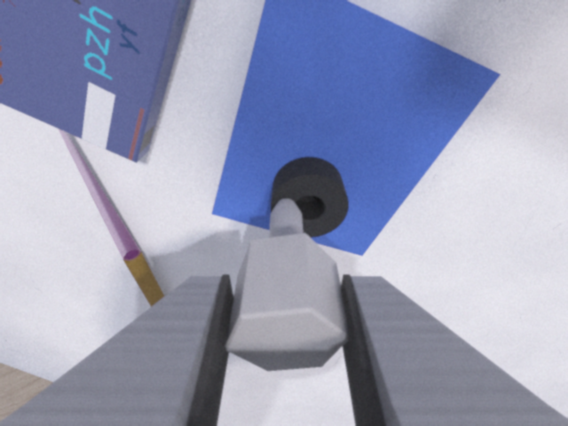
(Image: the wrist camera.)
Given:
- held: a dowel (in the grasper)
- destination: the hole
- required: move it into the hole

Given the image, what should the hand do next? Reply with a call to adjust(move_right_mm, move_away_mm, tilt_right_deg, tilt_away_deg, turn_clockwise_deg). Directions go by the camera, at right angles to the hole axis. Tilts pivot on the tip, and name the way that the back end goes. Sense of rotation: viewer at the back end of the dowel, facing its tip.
adjust(7.0, 1.5, -1, 0, 0)
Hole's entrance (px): (309, 208)
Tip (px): (286, 206)
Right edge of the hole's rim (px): (324, 208)
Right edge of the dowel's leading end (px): (295, 205)
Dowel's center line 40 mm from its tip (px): (286, 334)
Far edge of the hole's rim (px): (309, 220)
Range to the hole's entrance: 8.3 cm
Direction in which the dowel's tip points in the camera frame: [0.00, -0.60, 0.80]
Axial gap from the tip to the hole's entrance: 0.2 mm
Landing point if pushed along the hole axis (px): (286, 205)
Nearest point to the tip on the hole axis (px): (309, 209)
